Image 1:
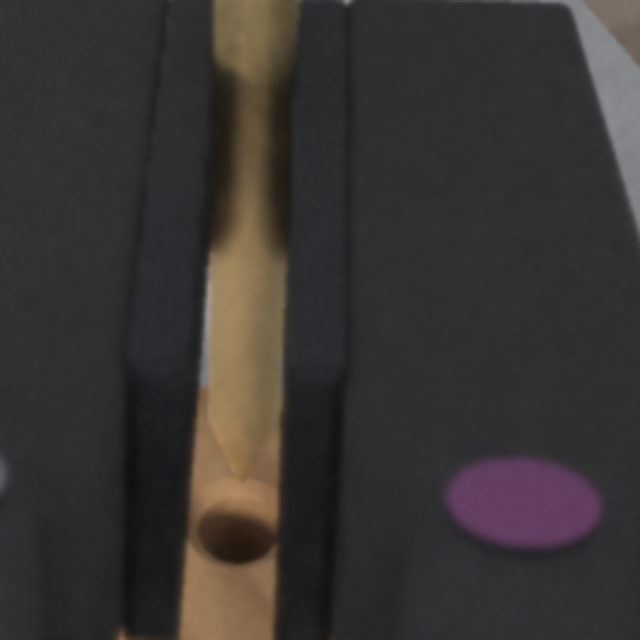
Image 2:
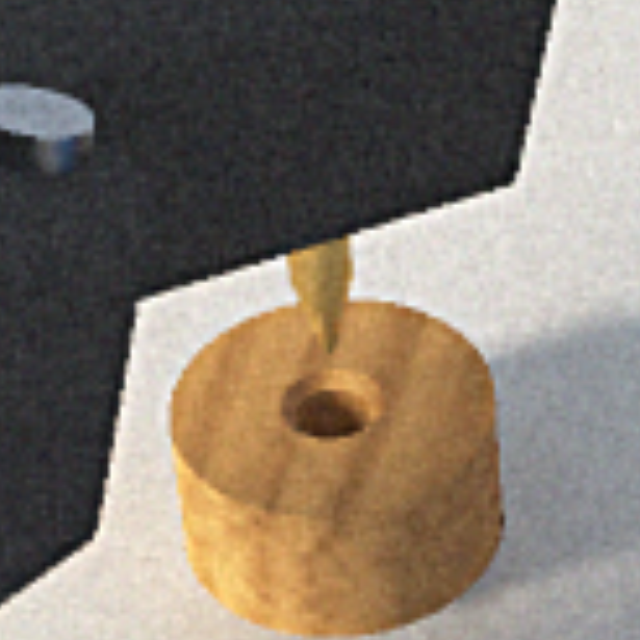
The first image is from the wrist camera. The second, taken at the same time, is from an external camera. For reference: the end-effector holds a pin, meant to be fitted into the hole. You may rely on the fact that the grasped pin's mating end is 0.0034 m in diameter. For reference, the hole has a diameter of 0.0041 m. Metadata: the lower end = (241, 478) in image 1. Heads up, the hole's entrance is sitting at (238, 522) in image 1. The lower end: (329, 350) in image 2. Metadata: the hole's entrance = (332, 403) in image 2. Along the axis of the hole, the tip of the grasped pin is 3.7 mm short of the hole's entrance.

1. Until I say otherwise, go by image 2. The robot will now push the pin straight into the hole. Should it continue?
Yes. It's lined up and straight, so push it straight in.
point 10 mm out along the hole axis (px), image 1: (243, 403)
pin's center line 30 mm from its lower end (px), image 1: (254, 56)
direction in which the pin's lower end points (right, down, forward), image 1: [-0.01, 0.62, 0.79]
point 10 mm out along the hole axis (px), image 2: (317, 259)
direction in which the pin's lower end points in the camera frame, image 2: [0.05, 0.75, 0.66]
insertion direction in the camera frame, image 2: [0.05, 0.74, 0.67]
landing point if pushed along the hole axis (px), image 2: (334, 403)
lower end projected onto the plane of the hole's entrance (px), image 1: (239, 520)
